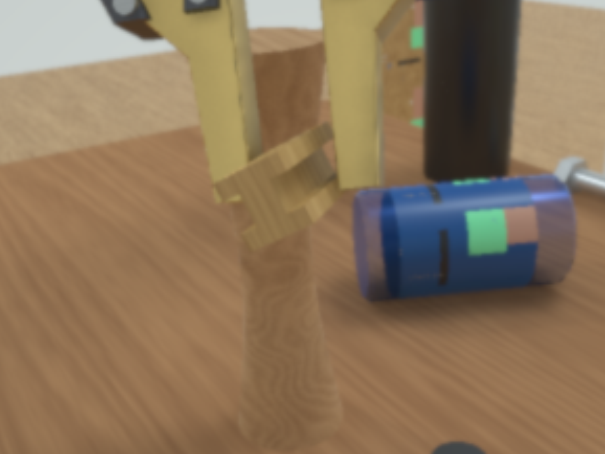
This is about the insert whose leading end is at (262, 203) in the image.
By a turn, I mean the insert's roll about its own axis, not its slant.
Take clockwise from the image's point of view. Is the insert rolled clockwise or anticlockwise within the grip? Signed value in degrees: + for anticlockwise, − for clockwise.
19.1
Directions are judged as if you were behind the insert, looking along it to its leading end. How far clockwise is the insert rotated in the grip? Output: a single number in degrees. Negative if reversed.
19.1
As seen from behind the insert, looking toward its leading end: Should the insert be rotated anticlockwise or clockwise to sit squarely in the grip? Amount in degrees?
19.1° anticlockwise
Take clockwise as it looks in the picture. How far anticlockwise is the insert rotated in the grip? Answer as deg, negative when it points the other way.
19.1
